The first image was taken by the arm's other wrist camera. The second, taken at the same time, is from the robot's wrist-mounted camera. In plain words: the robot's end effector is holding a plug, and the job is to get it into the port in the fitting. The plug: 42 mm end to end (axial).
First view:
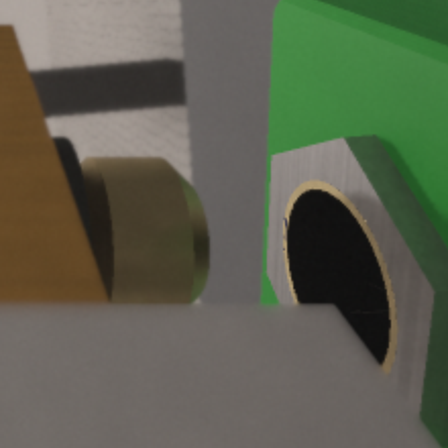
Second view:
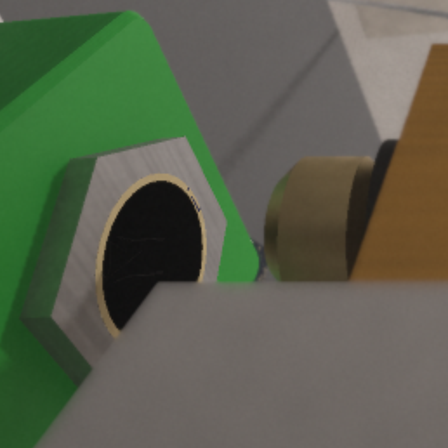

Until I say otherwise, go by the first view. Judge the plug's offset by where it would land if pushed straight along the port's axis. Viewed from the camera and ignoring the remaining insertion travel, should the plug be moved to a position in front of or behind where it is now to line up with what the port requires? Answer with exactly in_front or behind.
in_front

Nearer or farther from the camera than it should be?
farther

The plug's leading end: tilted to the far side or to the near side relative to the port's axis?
Far side

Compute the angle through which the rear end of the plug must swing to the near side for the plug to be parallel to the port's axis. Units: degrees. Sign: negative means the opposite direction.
-3
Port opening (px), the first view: (332, 279)
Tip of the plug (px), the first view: (186, 238)
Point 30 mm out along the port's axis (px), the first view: (55, 302)
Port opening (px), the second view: (158, 258)
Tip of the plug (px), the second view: (283, 225)
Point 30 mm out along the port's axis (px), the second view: (391, 241)
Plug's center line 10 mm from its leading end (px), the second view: (356, 225)
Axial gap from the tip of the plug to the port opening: 13.3 mm
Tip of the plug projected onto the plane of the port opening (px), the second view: (189, 232)
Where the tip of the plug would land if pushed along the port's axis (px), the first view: (301, 228)

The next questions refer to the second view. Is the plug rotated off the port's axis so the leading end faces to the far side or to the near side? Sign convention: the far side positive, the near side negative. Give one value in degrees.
-4
